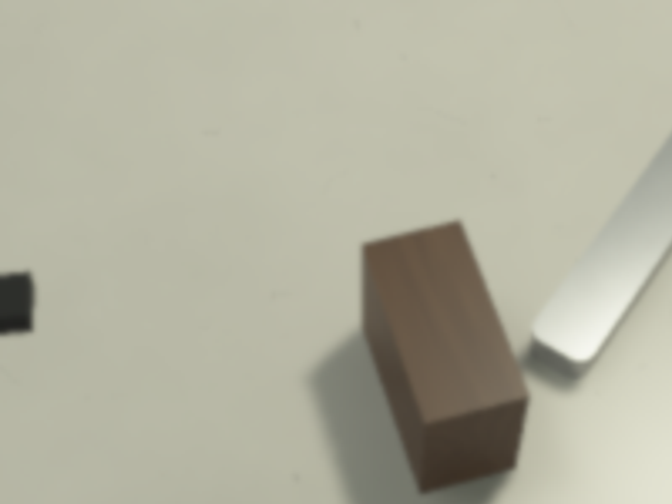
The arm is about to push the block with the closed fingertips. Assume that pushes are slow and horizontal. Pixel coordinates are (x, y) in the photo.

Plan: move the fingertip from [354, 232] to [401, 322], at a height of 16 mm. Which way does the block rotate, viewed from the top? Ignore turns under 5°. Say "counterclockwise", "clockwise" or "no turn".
no turn
